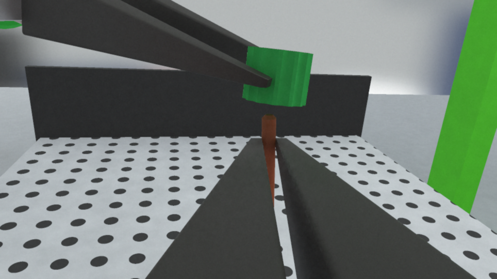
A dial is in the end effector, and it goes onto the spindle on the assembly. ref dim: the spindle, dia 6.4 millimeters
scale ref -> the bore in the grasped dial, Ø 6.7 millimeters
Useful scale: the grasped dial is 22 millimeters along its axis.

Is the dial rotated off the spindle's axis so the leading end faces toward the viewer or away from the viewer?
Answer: toward
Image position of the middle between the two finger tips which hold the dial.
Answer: [283, 77]
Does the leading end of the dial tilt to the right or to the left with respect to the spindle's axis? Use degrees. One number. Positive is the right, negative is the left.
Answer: -6
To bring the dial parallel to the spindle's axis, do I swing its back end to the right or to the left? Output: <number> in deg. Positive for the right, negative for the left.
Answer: -6
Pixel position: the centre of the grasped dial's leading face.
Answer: [273, 100]
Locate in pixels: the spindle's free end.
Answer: [269, 114]
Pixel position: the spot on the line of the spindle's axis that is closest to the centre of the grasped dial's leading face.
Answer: [269, 100]
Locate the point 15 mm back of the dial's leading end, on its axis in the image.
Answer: [278, 66]
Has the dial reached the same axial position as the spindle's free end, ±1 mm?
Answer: no
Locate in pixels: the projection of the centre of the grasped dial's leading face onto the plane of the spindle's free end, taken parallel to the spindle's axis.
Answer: [273, 115]
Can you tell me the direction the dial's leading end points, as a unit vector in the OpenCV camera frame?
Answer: [-0.11, 0.97, 0.23]
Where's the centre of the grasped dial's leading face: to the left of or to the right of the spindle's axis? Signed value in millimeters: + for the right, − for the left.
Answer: 1.9
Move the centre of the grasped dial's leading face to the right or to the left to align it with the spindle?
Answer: left
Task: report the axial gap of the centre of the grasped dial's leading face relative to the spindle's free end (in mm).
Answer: 6.5
